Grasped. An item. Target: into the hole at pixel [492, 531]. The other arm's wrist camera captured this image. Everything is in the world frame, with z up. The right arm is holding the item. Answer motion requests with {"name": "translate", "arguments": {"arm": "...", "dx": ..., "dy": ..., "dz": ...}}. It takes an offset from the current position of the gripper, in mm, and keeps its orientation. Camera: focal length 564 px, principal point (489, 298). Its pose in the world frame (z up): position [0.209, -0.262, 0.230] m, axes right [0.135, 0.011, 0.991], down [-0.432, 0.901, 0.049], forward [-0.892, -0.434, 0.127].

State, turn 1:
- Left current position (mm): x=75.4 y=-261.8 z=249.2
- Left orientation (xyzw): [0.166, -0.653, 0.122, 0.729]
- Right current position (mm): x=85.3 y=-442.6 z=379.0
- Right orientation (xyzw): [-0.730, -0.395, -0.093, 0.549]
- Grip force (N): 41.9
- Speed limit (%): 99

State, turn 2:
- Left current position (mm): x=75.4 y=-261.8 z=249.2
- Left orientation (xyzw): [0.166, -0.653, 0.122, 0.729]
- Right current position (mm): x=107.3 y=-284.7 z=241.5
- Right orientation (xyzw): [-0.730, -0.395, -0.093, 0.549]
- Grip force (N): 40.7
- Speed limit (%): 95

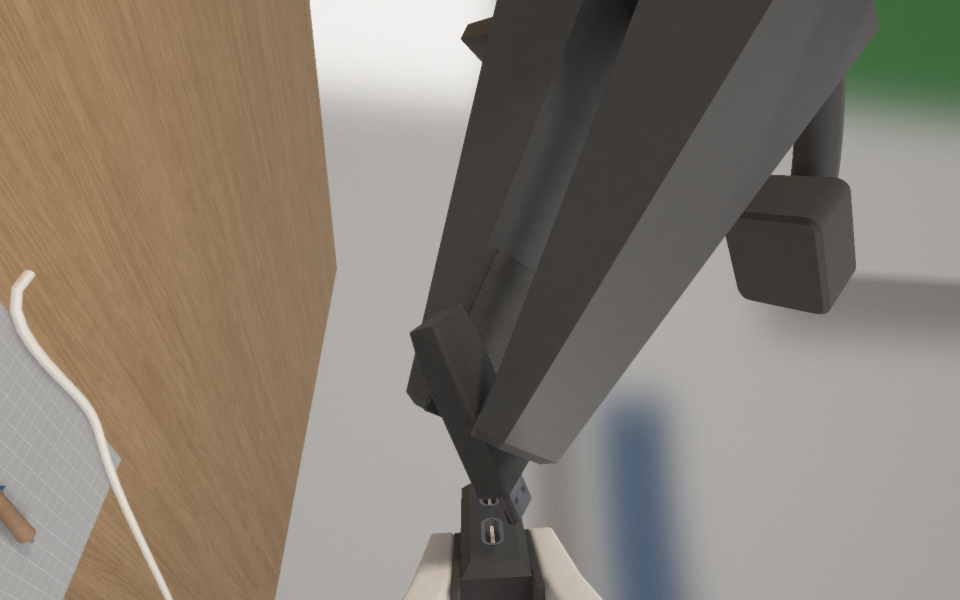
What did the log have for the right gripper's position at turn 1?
x=85.3 y=-442.6 z=379.0

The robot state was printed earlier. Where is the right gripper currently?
x=107.3 y=-284.7 z=241.5
